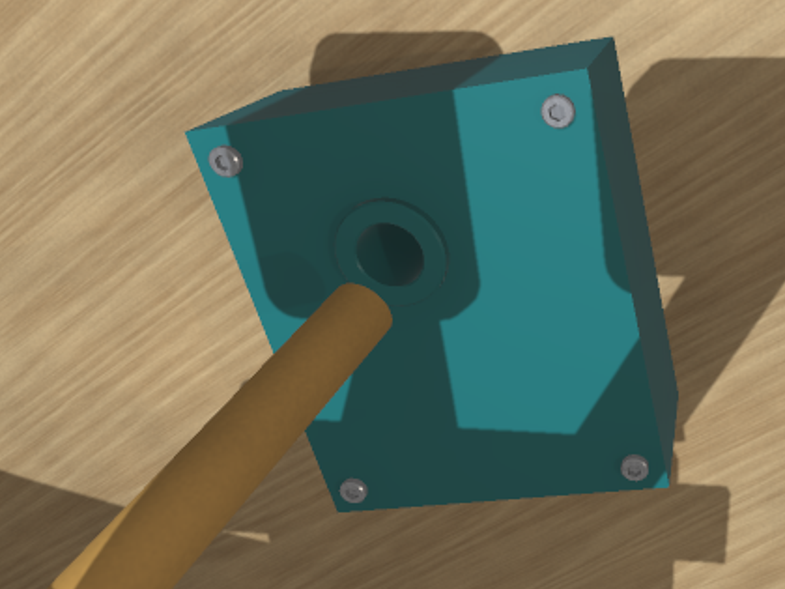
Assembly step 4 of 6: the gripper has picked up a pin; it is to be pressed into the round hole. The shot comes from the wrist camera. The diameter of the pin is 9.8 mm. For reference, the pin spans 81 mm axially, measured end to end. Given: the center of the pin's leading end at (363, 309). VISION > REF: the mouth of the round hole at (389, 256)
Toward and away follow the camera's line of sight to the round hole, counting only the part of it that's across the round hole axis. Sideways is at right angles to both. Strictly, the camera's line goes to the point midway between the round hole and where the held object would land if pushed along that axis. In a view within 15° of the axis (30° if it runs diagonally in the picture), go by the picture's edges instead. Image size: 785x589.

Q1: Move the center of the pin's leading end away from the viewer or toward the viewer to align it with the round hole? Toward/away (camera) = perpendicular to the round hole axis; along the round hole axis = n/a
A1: Toward
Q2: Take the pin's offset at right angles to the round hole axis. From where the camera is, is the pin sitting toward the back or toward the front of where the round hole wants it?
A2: back
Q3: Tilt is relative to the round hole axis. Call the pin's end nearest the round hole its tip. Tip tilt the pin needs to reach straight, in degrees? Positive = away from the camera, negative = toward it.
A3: +17°
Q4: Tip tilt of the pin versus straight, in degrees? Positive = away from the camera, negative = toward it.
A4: -17°
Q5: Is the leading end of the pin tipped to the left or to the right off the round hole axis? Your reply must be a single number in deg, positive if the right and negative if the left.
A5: 0
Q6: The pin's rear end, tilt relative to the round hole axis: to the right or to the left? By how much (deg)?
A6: 0°
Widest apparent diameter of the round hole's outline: 71 px
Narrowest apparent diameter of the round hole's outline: 59 px
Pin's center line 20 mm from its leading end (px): (280, 401)
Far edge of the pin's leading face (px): (350, 323)
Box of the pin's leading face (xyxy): [334, 283, 392, 333]
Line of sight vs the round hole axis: 33°
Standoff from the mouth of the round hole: 12 mm
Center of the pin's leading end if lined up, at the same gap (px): (358, 288)
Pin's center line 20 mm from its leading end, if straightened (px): (300, 379)
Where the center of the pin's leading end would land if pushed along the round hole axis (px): (393, 275)
